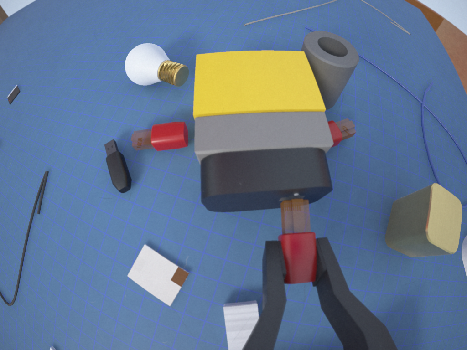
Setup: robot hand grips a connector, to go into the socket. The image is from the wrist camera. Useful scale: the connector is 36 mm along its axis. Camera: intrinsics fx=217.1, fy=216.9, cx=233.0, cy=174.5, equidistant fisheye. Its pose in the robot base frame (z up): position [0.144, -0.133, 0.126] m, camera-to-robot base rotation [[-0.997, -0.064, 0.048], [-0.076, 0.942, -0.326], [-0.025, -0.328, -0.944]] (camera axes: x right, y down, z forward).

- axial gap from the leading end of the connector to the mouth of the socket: 0.22 cm
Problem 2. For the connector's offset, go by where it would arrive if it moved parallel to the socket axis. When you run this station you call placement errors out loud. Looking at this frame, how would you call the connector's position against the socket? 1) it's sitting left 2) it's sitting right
2
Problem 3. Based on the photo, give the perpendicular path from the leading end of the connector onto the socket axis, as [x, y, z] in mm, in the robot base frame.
[-0.1, 0.0, -3.8]
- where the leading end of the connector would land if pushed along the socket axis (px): [293, 196]
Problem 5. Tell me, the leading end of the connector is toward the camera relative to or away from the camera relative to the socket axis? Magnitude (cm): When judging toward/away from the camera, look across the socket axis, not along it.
Unclear from this view: somewhere between 0.90 cm toward and 0.10 cm away. A closer look or another angle would help.
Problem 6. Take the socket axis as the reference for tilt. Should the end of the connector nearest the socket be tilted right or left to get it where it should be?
left
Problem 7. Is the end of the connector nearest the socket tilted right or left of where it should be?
right
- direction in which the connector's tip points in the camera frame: [0.00, -0.94, 0.33]
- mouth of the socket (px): [291, 198]
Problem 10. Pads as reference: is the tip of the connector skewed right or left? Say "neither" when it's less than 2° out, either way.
neither
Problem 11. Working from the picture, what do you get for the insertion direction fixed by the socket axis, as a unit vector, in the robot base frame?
[0.14, -0.99, 0.00]
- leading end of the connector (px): [294, 201]
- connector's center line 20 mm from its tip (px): [296, 244]
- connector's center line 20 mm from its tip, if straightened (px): [299, 244]
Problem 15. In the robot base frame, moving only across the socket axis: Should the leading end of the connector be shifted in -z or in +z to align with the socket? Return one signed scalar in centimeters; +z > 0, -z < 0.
-0.38
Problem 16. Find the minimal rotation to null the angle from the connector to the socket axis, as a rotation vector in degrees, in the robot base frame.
[0, 0, 3]
